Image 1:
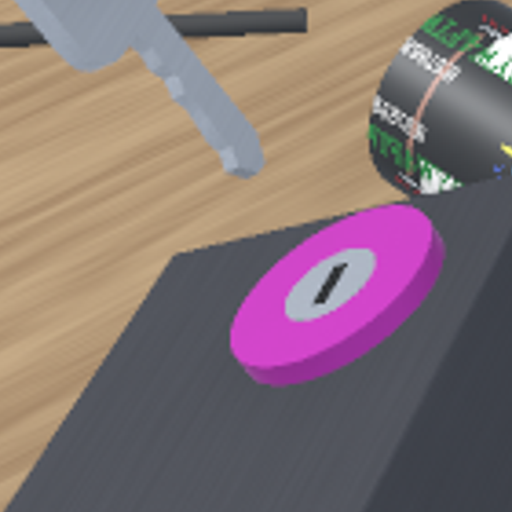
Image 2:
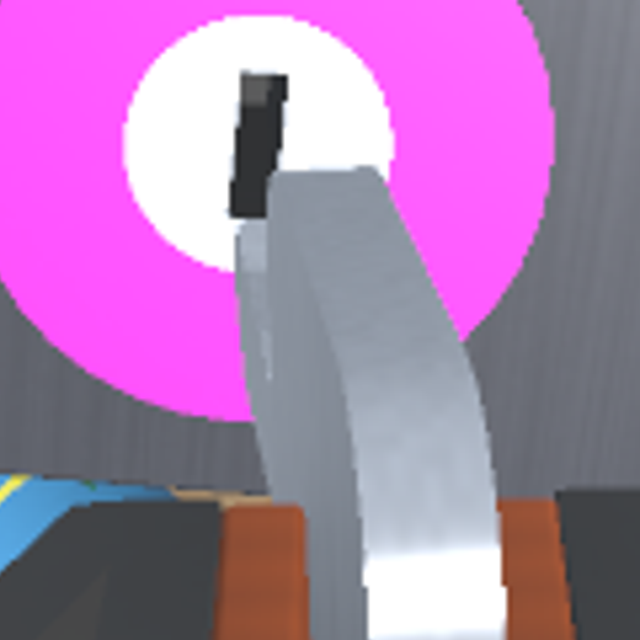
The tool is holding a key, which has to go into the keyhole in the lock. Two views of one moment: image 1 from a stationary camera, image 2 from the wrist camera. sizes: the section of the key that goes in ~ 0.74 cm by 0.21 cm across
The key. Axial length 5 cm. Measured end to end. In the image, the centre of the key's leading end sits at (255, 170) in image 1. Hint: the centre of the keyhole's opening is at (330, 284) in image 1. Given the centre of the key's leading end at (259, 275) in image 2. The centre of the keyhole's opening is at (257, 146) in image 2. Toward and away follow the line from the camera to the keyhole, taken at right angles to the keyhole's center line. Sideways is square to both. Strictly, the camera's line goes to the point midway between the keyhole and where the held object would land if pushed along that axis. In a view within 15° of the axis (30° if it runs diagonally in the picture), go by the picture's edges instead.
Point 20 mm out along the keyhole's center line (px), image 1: (244, 165)
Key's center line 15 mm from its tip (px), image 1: (182, 79)
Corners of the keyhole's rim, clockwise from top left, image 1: (334, 265), (349, 262), (325, 303), (310, 306)
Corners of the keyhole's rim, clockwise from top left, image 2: (241, 69), (289, 74), (274, 221), (227, 216)
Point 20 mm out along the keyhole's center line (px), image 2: (264, 268)
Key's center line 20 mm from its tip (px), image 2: (309, 453)
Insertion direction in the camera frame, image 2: [-0.08, -0.39, 0.92]
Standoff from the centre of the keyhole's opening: 18.3 mm
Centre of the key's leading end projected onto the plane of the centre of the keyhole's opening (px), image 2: (254, 162)
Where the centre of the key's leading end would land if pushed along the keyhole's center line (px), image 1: (333, 279)
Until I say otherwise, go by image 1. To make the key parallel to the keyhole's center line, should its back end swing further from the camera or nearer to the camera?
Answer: Nearer
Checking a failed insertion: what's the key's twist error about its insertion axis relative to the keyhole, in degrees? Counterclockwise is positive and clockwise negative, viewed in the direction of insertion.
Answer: 7.7°
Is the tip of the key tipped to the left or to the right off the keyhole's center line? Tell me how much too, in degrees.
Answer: Right, 2.9°
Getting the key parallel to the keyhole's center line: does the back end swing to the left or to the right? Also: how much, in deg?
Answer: Right, 2.9°
